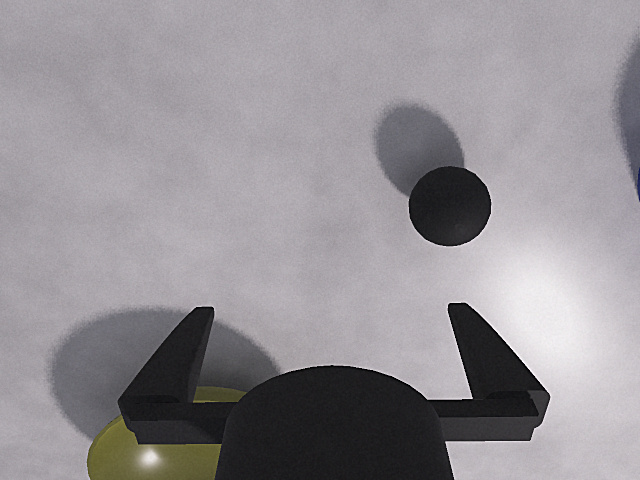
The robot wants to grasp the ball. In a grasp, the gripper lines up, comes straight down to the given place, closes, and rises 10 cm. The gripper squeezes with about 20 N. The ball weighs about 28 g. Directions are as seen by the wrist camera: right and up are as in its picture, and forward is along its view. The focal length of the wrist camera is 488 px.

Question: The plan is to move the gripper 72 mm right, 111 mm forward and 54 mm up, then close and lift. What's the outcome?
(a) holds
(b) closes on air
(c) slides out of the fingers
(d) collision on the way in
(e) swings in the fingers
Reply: a
